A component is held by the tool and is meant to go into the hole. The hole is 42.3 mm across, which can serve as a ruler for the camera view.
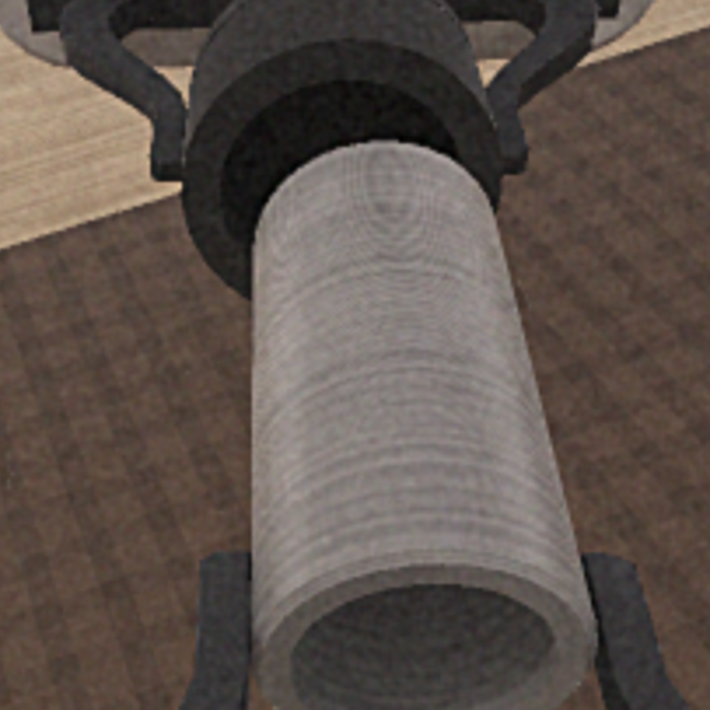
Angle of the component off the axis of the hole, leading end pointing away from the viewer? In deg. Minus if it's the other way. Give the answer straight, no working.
0.0

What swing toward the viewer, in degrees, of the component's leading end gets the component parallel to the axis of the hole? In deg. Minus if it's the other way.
0.0

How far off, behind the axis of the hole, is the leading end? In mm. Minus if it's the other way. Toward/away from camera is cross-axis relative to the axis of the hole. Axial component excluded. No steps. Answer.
0

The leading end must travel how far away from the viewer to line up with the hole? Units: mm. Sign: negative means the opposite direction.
0

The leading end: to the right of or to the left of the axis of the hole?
right

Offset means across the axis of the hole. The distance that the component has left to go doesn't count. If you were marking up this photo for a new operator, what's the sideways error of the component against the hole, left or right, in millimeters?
Right, 5 mm

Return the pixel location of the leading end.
(374, 251)

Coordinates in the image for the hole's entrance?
(340, 194)

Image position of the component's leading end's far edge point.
(382, 344)

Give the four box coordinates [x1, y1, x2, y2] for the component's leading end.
[255, 142, 496, 344]

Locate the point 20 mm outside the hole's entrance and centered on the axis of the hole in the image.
(346, 262)

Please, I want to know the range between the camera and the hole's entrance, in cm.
20.7 cm

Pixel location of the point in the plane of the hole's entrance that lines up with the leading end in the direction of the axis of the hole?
(367, 190)
